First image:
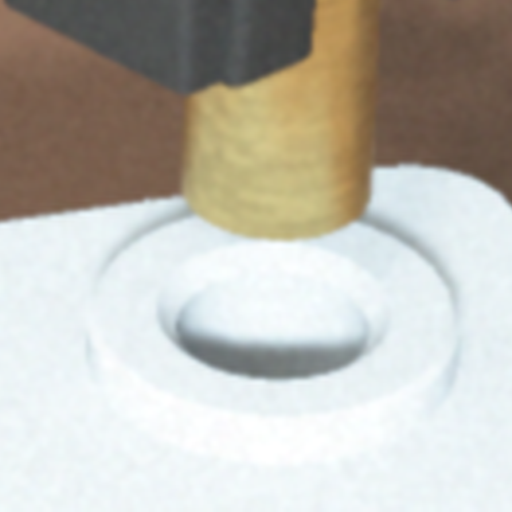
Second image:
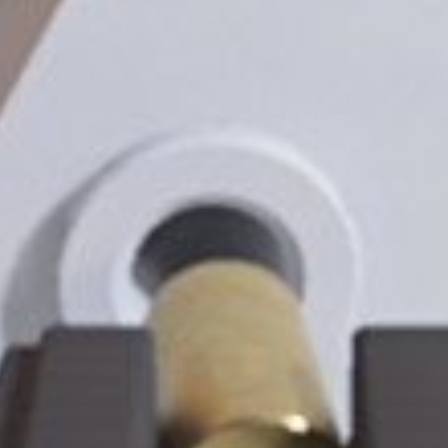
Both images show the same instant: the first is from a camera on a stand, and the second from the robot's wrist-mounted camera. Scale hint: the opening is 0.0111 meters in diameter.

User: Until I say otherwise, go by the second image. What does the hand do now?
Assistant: It's lined up and straight, so guide it straight in.
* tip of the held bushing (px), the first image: (276, 187)
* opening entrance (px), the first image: (273, 310)
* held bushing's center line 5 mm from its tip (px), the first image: (279, 113)
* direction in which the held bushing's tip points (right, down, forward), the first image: [0.00, 0.88, 0.47]
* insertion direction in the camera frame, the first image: [0.00, 0.88, 0.48]
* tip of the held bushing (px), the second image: (222, 337)
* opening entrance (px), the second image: (209, 284)
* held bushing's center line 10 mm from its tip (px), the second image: (239, 409)
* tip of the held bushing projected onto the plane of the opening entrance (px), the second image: (209, 284)
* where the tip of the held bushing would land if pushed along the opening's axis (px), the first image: (273, 310)
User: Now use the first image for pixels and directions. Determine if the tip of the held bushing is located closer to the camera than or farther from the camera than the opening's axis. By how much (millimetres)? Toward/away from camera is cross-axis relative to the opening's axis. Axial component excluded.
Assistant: 0.0 mm
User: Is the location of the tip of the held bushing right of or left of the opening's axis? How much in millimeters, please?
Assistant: 0.0 mm
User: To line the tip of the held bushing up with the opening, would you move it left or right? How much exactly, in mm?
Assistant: 0.0 mm
